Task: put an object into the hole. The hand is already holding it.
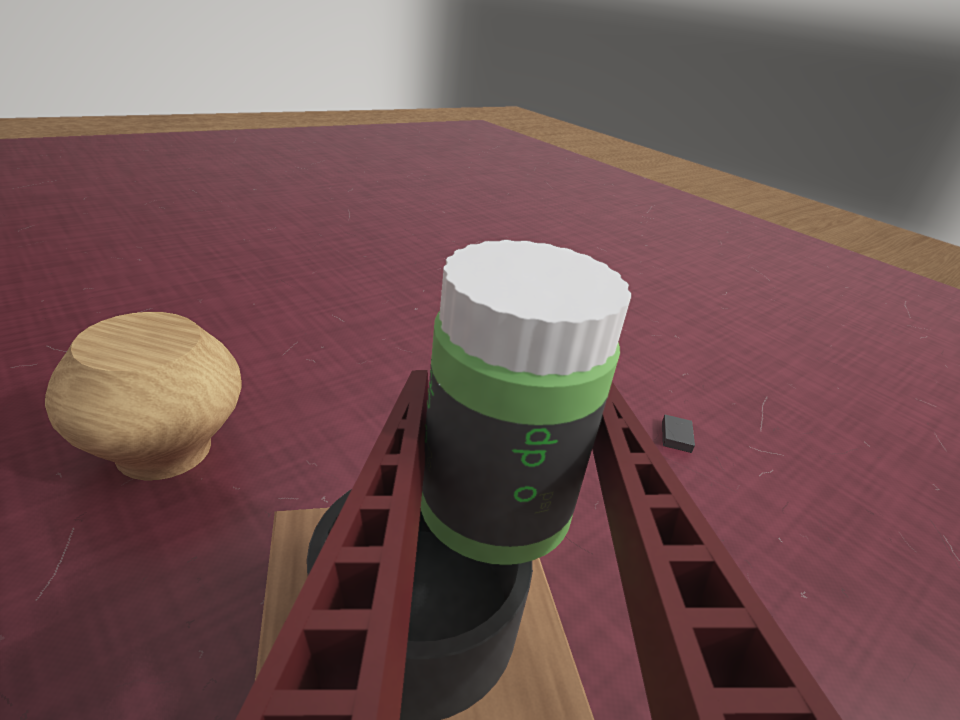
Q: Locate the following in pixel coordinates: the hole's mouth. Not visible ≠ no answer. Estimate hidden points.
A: (422,548)
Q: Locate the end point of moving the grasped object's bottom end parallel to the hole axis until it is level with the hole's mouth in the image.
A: (492,520)
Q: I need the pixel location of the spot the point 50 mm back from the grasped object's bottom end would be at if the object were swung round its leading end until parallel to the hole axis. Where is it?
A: (523,356)
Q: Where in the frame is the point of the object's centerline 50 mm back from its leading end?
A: (522,355)
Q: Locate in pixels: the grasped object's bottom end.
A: (495,505)
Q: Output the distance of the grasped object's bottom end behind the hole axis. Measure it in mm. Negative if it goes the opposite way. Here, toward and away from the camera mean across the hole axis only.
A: 13
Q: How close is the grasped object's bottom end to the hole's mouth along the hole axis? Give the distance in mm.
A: 6 mm
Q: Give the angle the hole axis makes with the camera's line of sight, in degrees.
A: 39°
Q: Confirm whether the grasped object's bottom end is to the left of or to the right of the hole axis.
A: right
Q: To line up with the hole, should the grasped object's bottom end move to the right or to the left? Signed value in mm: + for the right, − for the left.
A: -18
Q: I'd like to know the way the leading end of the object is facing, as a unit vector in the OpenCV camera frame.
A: [-0.11, 0.84, 0.53]
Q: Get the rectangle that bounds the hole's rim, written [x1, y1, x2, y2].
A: [323, 478, 517, 641]
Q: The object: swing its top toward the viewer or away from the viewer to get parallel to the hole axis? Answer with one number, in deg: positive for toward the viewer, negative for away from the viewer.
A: 0
